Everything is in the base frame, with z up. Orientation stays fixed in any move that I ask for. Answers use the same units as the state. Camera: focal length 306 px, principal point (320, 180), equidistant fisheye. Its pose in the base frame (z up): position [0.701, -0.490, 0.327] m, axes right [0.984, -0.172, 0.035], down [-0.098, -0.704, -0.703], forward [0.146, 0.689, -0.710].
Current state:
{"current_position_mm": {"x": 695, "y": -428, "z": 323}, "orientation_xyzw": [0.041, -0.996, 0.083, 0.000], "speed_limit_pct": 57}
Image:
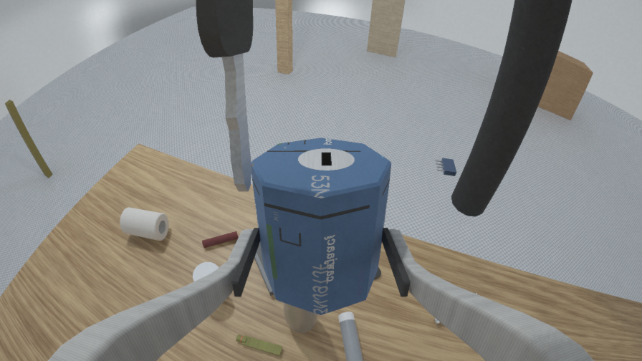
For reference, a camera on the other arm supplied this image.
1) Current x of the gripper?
695 mm
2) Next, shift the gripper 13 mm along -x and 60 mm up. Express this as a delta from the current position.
{"x": -13, "y": 0, "z": 60}
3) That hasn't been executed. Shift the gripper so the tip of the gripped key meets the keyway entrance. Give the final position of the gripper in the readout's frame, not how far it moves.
{"x": 715, "y": -415, "z": 318}
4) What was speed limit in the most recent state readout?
57%
